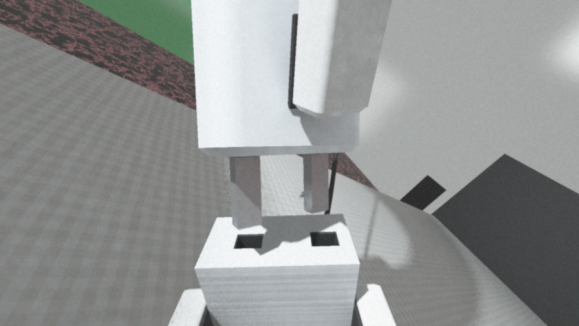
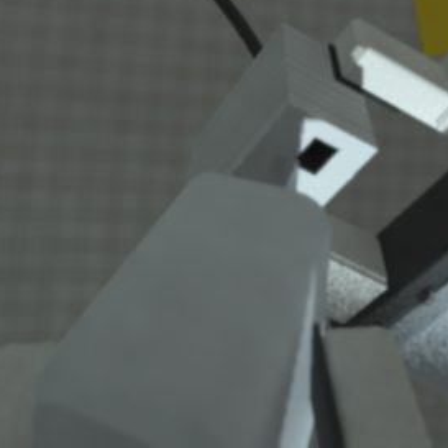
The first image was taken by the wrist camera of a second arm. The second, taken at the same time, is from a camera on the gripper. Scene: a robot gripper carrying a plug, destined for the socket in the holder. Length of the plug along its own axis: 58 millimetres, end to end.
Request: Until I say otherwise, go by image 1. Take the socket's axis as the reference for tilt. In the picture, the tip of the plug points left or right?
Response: left
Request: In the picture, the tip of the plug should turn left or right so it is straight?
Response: right
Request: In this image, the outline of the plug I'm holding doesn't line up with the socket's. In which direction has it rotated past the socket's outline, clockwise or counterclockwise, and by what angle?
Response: Counterclockwise, 33°.
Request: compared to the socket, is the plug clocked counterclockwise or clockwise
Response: counterclockwise
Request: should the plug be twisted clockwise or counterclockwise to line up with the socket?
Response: clockwise
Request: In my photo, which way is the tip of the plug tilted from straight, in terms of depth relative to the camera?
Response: Toward the camera
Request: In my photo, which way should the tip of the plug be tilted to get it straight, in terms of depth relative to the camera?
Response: Away from the camera
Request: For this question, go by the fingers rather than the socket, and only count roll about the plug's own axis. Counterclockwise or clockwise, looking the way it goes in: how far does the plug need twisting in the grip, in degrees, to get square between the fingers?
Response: counterclockwise, 4 degrees
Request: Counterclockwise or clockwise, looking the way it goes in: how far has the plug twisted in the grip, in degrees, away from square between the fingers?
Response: clockwise, 4 degrees
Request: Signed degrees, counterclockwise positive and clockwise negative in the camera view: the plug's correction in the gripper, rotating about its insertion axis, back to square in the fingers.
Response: 4°
